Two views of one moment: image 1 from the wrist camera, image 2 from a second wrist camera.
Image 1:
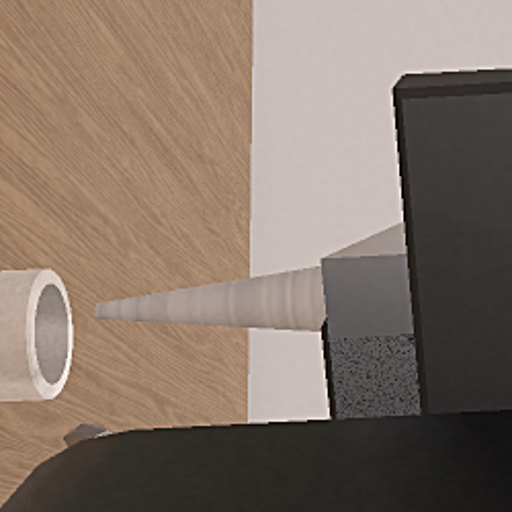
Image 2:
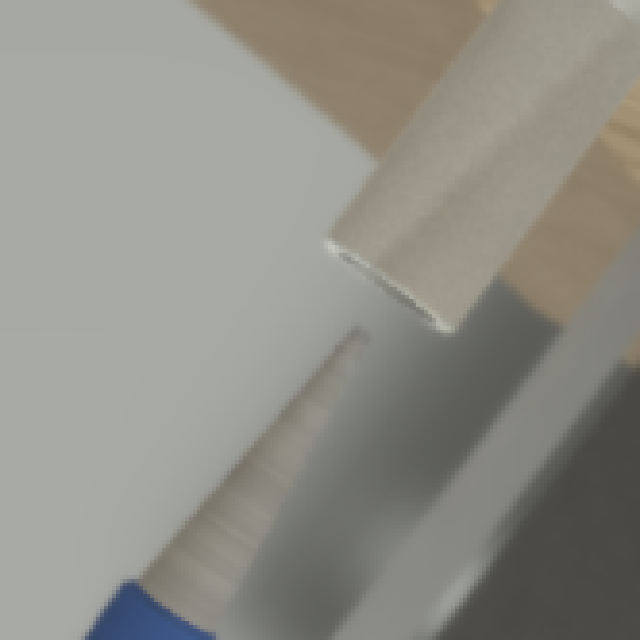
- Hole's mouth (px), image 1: [52, 333]
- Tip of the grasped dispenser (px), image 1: [98, 311]
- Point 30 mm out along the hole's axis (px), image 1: [273, 324]
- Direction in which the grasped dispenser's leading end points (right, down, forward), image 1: [-1.00, 0.06, 0.01]
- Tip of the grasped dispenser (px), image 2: [364, 329]
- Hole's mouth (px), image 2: [386, 287]
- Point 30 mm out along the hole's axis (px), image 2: [229, 501]
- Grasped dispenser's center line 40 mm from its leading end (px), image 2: [169, 614]
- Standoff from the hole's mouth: 5 mm
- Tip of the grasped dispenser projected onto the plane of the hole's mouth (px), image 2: [390, 294]
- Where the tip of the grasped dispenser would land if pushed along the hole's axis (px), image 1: [61, 312]

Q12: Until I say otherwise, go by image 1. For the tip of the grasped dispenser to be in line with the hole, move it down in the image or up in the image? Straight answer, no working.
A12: Down

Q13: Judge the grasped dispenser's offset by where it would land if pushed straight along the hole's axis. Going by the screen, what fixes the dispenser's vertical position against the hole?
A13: Bring it lower

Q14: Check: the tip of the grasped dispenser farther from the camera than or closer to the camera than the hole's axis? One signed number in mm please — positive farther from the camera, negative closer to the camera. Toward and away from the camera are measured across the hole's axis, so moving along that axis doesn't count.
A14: 4

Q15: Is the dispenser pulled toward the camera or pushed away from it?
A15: pushed

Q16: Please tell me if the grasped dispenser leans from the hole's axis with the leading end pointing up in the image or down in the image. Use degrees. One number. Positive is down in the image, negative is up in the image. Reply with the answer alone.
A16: 1
